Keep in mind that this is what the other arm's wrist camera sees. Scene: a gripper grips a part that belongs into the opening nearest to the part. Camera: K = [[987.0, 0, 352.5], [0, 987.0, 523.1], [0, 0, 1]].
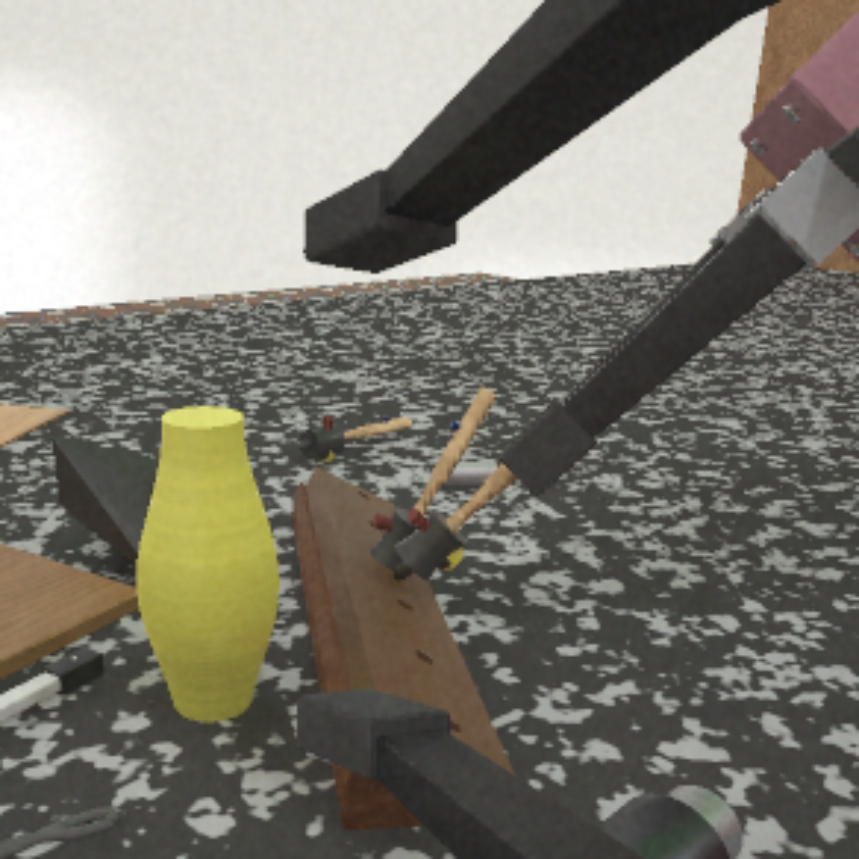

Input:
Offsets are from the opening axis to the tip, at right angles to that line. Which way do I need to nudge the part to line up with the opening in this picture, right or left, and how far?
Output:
Right, 6.2 mm

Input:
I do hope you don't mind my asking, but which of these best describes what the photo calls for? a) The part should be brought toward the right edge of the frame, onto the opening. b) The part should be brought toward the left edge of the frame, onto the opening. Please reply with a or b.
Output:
a

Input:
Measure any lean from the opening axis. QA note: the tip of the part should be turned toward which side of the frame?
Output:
Right
